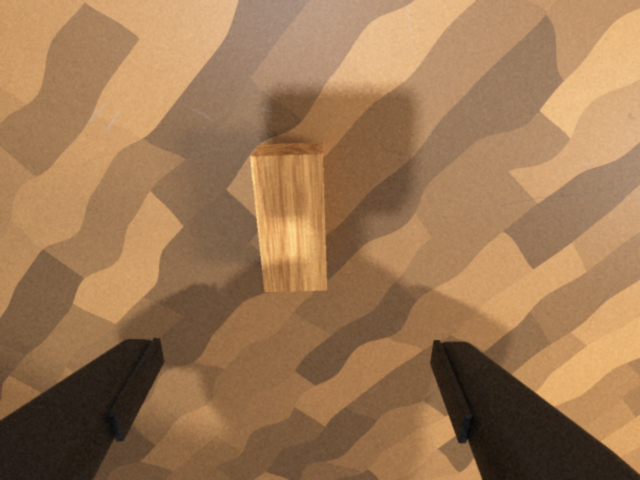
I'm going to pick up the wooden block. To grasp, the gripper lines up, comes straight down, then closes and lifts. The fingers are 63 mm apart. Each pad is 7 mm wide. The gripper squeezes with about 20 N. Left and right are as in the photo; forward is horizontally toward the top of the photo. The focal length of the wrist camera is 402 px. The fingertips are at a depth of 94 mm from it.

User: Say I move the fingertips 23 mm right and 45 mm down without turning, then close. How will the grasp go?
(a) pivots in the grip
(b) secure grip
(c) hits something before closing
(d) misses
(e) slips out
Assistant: c
